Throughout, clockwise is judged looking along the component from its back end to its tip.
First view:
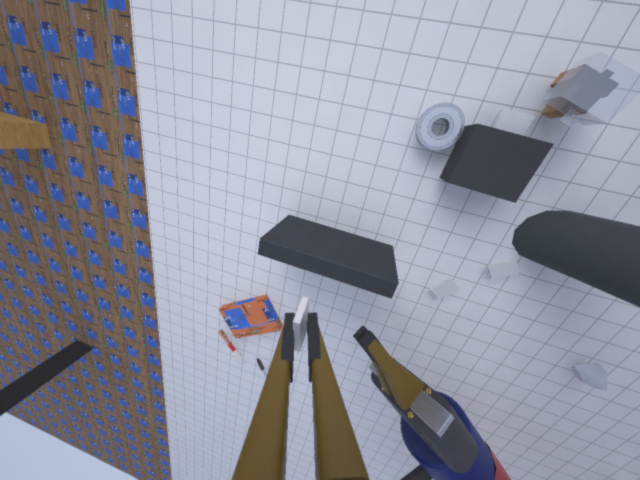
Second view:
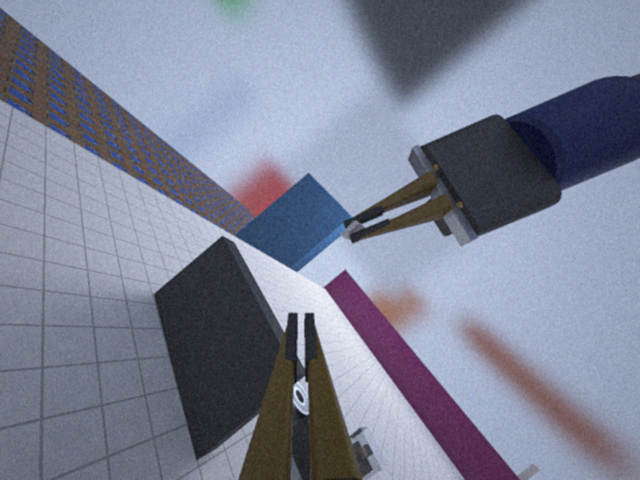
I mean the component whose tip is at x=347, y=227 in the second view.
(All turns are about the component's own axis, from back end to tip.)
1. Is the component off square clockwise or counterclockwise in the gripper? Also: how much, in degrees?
17° clockwise
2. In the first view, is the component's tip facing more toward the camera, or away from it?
Away
